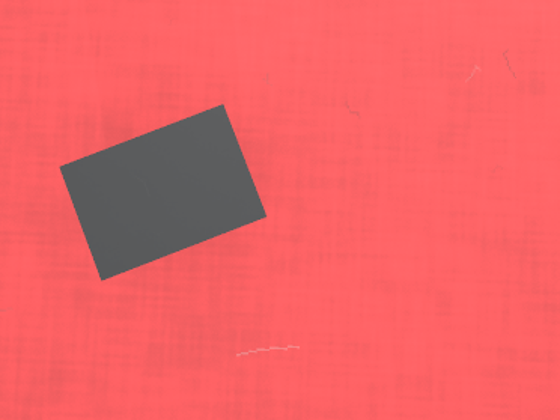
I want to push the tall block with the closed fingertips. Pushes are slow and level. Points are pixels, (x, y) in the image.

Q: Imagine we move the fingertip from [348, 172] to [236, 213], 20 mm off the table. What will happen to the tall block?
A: It slides, and turns clockwise by about 15° (seen from above).
